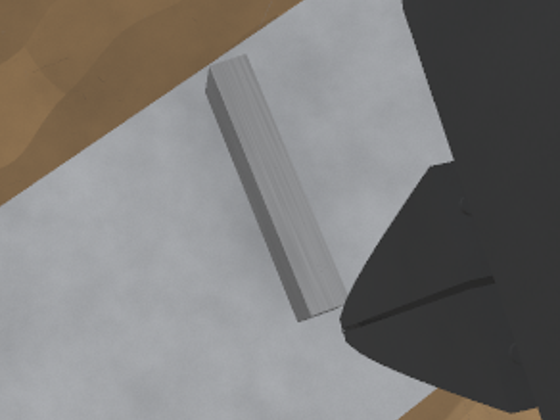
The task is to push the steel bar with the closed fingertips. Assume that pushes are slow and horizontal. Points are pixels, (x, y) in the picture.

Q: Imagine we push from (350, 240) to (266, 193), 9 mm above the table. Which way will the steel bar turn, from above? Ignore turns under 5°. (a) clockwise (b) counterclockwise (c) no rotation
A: a
